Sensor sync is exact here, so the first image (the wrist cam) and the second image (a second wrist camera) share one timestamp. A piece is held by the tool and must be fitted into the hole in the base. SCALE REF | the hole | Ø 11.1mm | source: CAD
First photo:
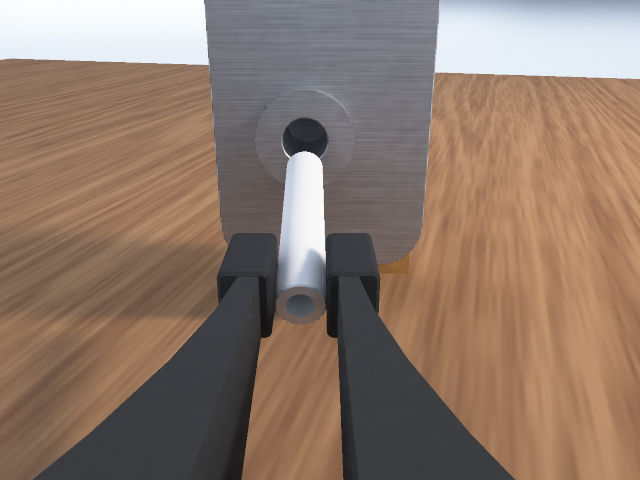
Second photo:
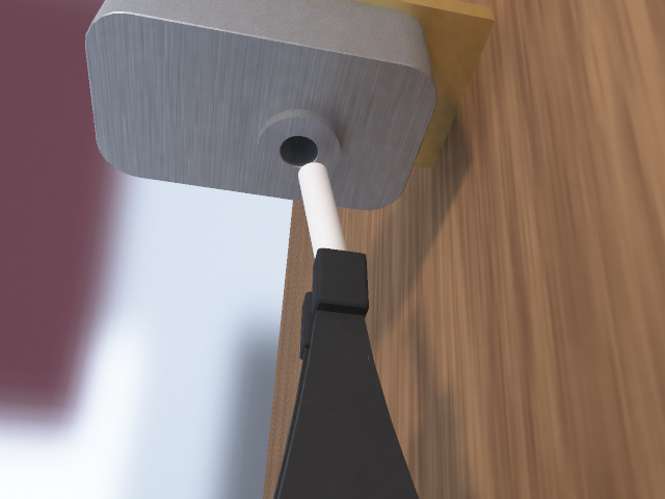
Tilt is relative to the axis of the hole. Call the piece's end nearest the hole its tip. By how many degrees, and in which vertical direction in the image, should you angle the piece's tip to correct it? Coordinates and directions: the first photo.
10° down
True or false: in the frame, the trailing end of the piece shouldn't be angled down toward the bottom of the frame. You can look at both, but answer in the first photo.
True
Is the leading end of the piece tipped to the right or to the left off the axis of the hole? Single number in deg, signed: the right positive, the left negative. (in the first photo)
-1
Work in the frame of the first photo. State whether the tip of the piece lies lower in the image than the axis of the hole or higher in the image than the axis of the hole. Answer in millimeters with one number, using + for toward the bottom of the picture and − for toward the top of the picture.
+4.3
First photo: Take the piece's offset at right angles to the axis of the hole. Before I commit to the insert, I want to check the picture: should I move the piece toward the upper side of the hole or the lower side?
Move it toward the upper side in the picture.
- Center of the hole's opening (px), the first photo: (305, 141)
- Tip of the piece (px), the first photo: (304, 168)
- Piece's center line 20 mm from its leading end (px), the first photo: (303, 211)
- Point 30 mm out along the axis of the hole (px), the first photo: (301, 176)
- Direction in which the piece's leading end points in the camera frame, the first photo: [-0.01, -0.55, 0.84]
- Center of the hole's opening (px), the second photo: (299, 152)
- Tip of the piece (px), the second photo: (312, 173)
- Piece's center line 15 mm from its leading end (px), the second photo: (321, 210)
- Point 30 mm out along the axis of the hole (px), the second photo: (294, 224)
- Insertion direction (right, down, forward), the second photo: [0.00, -0.73, 0.68]
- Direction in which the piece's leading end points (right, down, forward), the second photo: [-0.17, -0.74, 0.65]
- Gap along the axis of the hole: 9.0 mm
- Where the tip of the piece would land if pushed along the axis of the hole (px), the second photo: (313, 154)
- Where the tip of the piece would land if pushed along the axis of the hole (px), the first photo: (305, 158)
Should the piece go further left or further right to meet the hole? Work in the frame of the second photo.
left
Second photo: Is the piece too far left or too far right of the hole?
right
